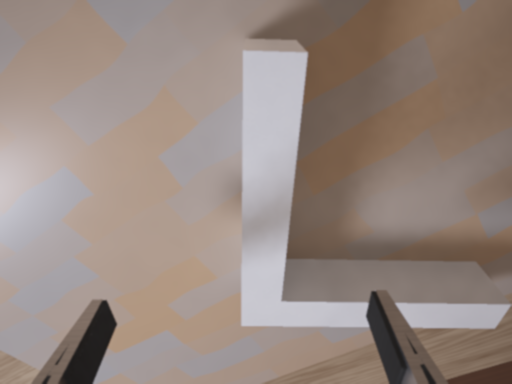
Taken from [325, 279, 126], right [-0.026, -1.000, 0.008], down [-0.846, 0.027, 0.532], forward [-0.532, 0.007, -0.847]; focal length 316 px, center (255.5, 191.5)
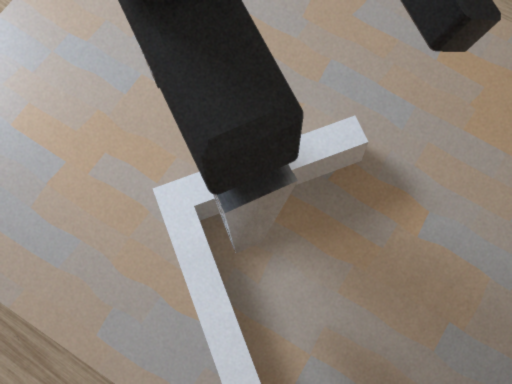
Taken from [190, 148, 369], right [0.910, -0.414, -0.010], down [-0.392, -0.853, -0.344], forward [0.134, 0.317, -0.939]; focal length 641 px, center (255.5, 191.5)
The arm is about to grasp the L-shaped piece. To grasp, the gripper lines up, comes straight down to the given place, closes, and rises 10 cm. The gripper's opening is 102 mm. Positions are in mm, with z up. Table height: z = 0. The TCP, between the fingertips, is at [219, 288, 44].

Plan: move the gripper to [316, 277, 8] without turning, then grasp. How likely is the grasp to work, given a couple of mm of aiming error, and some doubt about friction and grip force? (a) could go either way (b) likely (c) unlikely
a

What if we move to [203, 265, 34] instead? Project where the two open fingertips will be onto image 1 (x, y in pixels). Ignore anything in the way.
[178, 314] and [404, 307]

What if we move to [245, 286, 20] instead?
[122, 224] and [364, 215]

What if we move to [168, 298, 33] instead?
[126, 358] and [324, 352]
